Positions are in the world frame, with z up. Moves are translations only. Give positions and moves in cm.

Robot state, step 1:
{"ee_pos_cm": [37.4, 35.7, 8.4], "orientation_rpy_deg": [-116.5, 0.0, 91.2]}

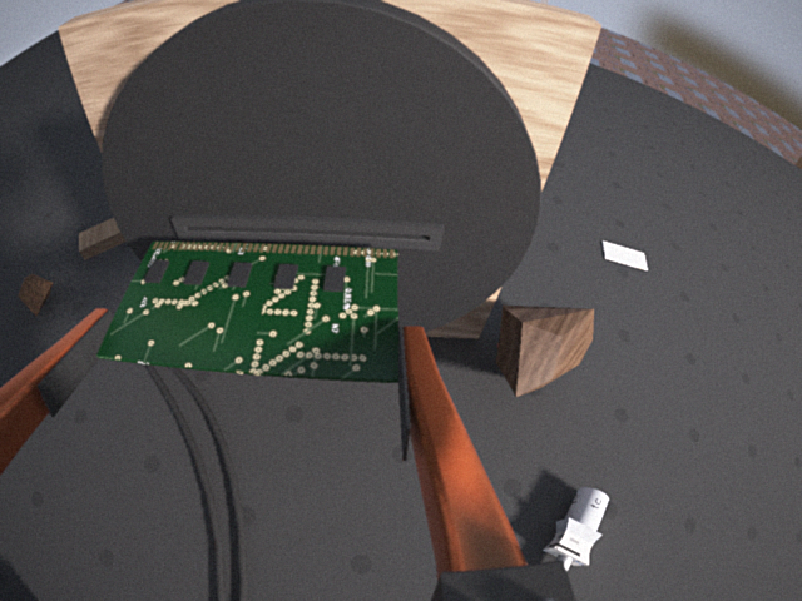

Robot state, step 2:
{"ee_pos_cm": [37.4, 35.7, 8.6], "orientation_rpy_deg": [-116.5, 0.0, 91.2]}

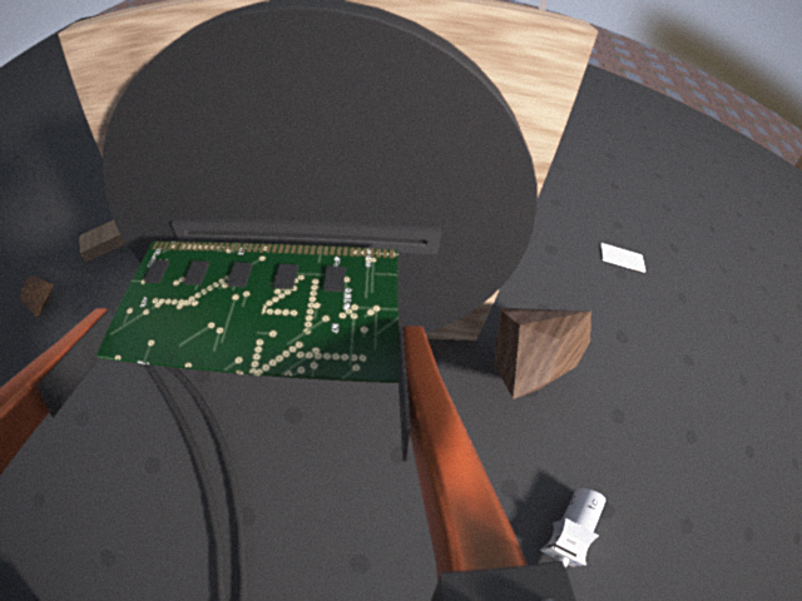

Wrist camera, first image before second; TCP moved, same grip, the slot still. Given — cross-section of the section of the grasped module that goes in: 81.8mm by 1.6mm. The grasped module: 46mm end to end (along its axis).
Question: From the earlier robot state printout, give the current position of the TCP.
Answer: [37.4, 35.7, 8.6]
